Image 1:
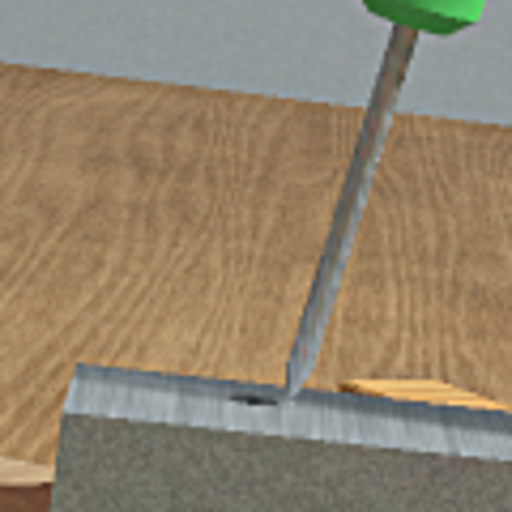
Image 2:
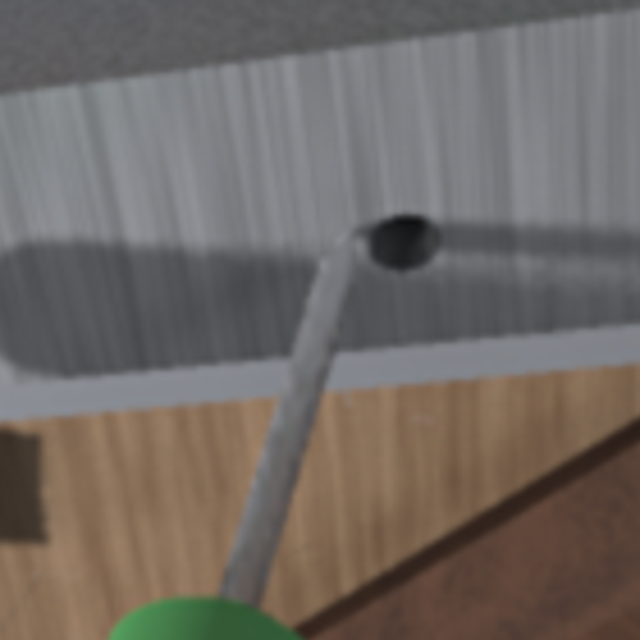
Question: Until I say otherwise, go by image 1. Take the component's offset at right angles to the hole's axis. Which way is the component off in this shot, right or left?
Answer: It's off to the right.
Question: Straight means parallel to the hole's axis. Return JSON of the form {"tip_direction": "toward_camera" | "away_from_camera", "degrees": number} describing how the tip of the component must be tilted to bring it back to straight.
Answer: {"tip_direction": "toward_camera", "degrees": 2.6}
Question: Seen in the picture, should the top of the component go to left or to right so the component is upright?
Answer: left
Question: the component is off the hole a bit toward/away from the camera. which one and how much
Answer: toward, 1.2 mm
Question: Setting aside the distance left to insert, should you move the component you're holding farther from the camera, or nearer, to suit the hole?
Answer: Farther
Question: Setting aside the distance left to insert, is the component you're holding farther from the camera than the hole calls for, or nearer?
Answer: Nearer
